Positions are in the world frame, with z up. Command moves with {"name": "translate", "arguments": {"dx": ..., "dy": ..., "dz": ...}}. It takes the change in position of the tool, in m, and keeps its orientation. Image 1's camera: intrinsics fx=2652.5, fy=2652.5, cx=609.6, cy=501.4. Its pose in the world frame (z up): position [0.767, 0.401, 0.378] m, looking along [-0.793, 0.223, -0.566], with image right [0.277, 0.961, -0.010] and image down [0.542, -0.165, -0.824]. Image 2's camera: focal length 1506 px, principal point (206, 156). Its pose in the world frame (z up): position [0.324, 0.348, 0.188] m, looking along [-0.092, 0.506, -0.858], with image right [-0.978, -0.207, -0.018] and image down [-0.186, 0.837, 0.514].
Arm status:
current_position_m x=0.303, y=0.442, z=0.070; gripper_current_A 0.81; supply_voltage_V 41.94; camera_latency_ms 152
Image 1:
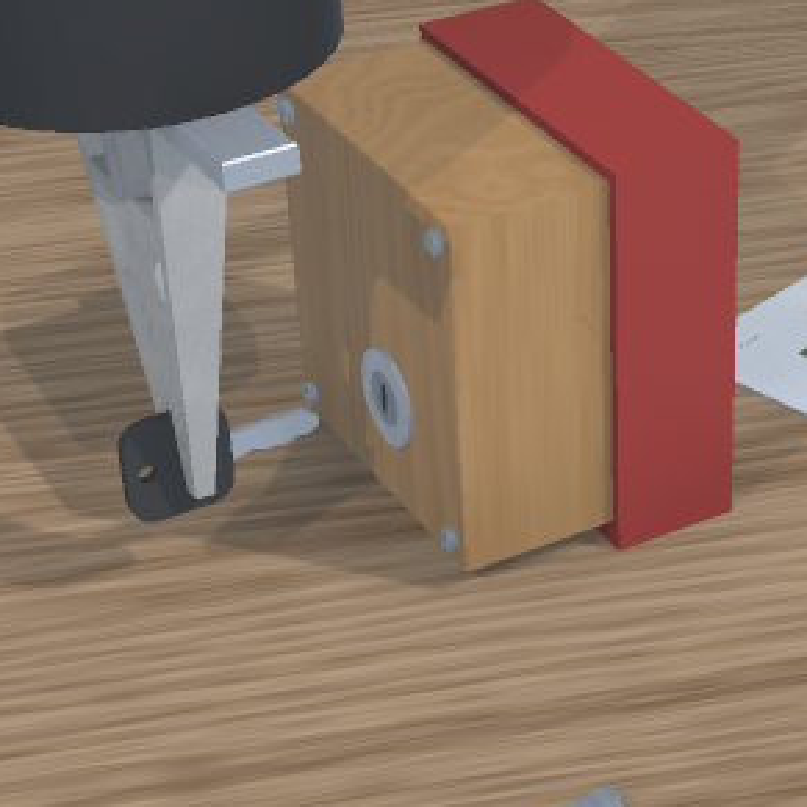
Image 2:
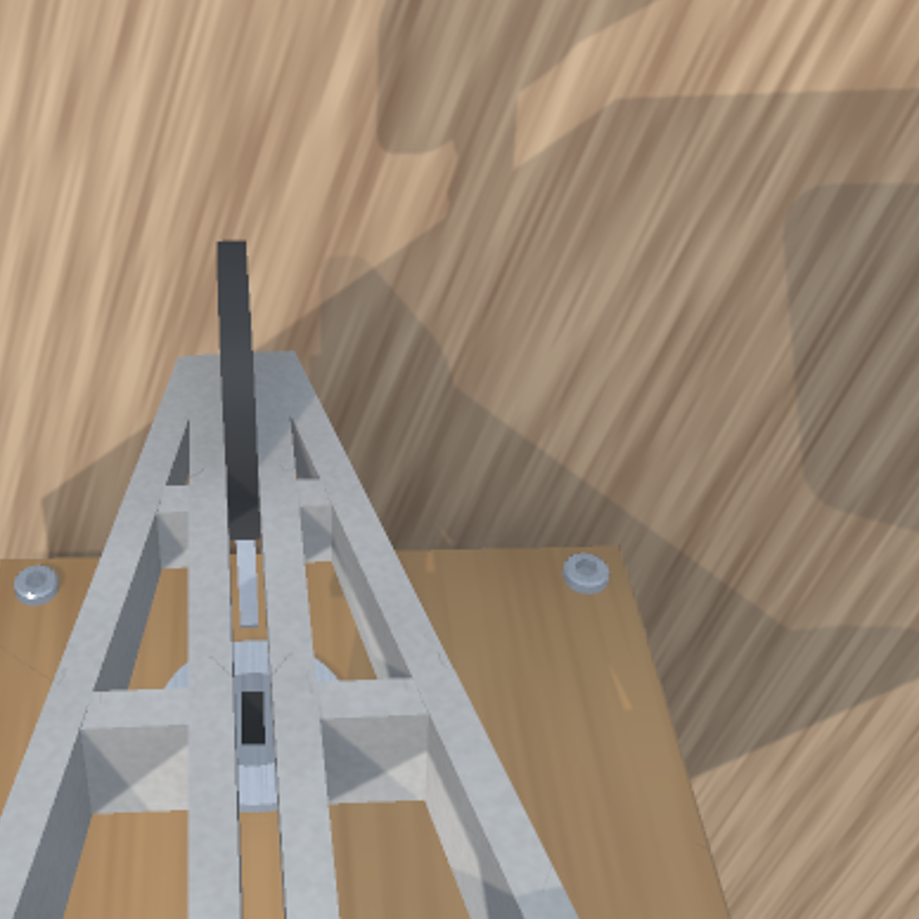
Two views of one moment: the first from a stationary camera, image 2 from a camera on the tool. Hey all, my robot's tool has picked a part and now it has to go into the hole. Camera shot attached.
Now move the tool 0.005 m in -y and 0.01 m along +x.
{"name": "translate", "arguments": {"dx": 0.010, "dy": -0.005, "dz": 0.000}}
